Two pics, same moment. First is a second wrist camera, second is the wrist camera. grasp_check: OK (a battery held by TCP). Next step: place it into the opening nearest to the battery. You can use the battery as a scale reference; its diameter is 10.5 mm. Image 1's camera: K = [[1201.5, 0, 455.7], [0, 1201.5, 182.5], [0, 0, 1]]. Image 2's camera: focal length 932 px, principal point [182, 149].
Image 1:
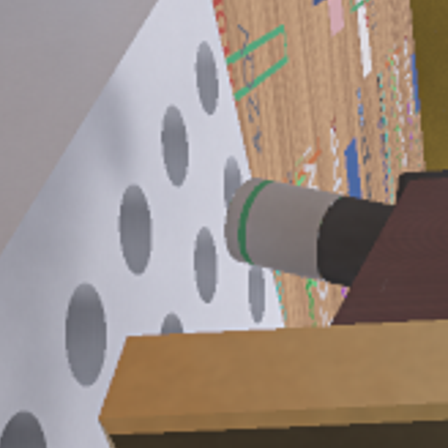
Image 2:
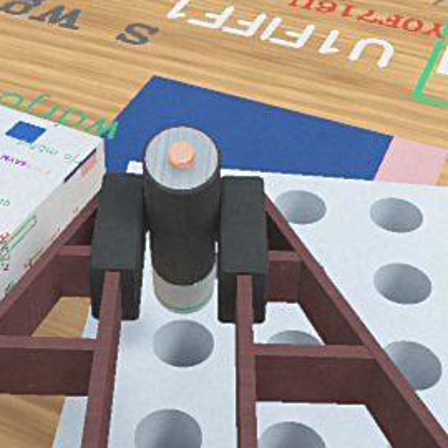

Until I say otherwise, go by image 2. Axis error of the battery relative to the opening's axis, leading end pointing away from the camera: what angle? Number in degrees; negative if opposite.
22.1
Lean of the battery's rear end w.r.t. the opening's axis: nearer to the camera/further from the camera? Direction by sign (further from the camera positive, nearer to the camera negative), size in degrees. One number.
-22.1
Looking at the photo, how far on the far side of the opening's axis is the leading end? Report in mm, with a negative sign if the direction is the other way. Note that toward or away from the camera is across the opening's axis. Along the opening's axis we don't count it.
0.7
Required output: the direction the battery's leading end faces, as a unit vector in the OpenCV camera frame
[0.01, 0.51, 0.86]
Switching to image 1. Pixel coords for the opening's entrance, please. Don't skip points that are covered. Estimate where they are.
[136, 229]
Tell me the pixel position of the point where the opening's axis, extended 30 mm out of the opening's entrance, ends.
[378, 215]
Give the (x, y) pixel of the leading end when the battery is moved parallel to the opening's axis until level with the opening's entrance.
[137, 225]
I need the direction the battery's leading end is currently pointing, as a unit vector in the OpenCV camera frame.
[-0.91, -0.17, 0.38]
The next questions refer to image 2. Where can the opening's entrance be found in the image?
[183, 342]
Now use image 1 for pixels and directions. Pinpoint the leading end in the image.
[247, 219]
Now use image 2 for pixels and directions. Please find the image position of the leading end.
[183, 286]
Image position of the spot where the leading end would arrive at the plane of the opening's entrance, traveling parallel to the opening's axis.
[183, 339]
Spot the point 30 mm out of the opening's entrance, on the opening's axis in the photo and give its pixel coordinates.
[184, 217]
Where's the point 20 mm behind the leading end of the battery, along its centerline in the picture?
[182, 236]
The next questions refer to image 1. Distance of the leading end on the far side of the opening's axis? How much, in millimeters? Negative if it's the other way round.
0.6
